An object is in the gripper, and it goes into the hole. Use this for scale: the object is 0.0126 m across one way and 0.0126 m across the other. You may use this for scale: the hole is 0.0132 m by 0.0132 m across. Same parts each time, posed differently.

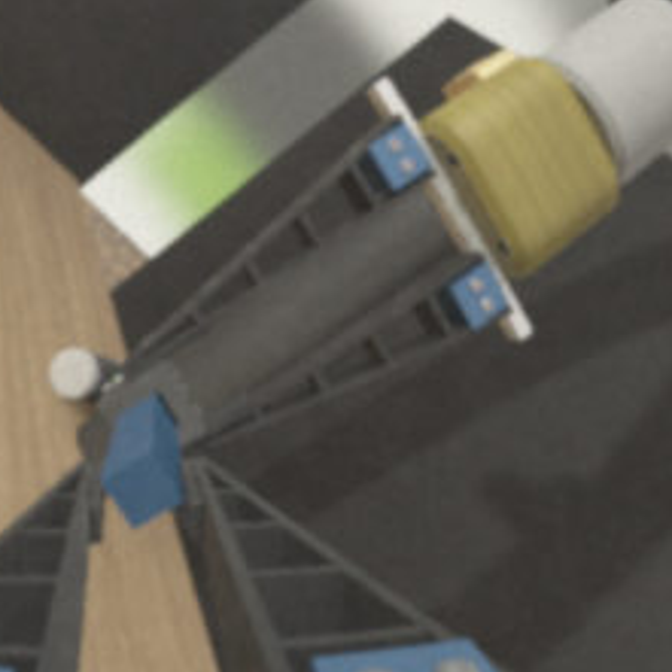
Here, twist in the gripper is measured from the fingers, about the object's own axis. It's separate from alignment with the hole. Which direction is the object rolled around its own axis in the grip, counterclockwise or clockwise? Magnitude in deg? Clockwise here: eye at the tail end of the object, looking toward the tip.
counterclockwise, 31°
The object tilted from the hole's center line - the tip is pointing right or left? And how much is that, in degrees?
right, 1°
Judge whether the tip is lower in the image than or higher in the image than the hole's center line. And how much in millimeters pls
higher, 2 mm
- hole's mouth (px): (152,419)

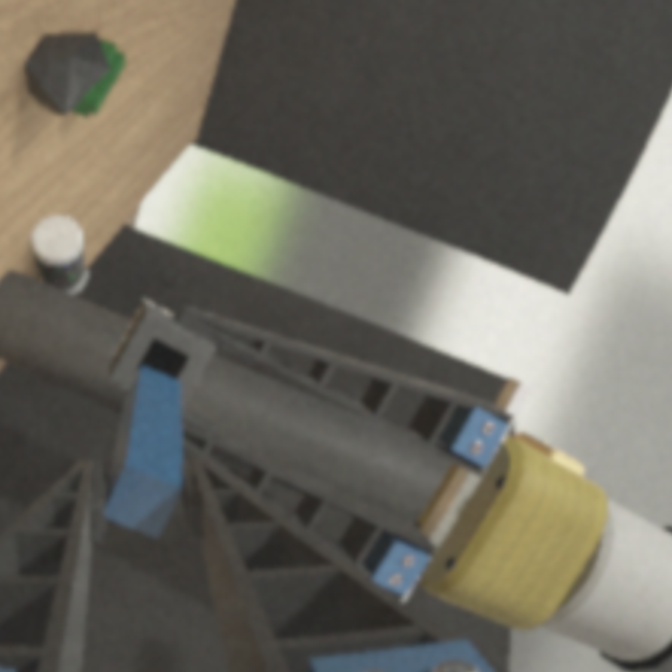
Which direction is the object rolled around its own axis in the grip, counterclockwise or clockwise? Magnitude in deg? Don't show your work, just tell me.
clockwise, 25°
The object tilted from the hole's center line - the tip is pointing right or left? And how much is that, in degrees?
right, 3°
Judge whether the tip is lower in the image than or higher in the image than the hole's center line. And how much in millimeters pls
lower, 5 mm
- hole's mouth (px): (162,364)
